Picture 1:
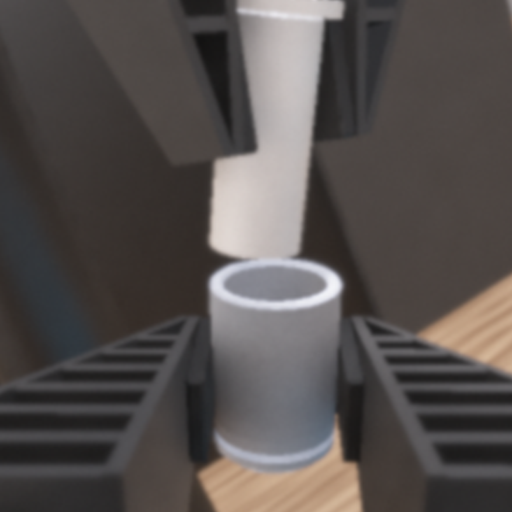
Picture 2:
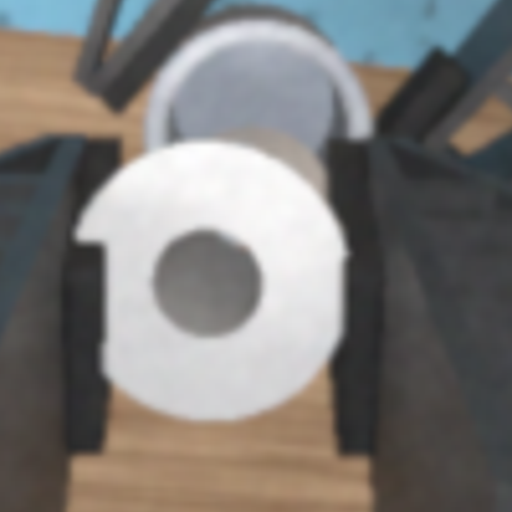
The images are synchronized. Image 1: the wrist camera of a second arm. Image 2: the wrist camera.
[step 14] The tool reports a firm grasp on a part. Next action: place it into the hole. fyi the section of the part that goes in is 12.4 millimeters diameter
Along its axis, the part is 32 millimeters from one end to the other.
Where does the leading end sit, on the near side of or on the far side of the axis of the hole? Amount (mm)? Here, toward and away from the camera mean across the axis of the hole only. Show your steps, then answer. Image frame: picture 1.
Leading end at (254, 245), hole at (275, 280)
Gap along the axis ≈ 3.6 mm
Pushed straight in, it lands at (255, 269)
Its miss has a component of 10.8 px to the far side
Scale that way ≈ 2.56 px/mm
Offset = 10.8 / 2.56 = 4.2 mm
So: 4.2 mm to the far side

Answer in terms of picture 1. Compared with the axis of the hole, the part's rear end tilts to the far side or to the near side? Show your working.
If it were straight, the part would be seen about 71° from end-on
It's seen about 73° from end-on
Its rear end leans 73 - 71 = 2° to the far side, so its leading end points to the near side
So: Far side

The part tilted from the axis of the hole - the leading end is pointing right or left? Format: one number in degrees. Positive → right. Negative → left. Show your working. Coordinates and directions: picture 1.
Leading end at (254, 245)
30 mm back along its center line: (275, 15)
If it were straight, that would be at (252, 14)
The difference has a component of 22.3 px right
At about 8.02 px/mm, that's 22.3 / 8.02 = 2.8 mm
Its rear end leans asin(2.8 / 30) = 5° that way, so its leading end points left
So: -5

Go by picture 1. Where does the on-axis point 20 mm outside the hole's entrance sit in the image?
(275, 132)

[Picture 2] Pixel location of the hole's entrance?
(257, 135)

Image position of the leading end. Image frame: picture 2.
(252, 206)

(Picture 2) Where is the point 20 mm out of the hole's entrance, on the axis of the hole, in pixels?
(262, 173)

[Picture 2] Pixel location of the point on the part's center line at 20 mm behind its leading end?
(227, 248)

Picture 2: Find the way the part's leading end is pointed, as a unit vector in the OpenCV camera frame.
[0.11, -0.14, 0.98]

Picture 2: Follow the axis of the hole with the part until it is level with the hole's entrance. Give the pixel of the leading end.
(251, 198)

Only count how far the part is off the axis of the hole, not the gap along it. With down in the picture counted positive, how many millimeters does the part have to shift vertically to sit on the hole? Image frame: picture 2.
-5.1 mm

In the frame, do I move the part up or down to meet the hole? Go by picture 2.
up
